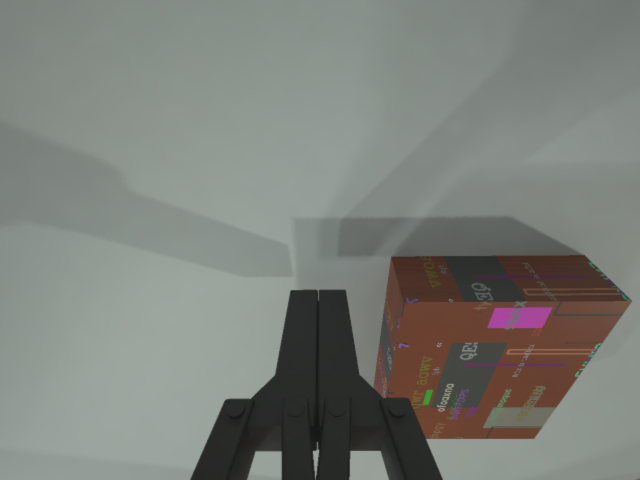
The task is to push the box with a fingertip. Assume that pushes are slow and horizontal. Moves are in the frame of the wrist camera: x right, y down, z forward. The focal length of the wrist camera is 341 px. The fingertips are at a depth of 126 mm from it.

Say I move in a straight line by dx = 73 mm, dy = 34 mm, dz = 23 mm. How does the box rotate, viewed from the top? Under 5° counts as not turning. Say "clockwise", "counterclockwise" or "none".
none
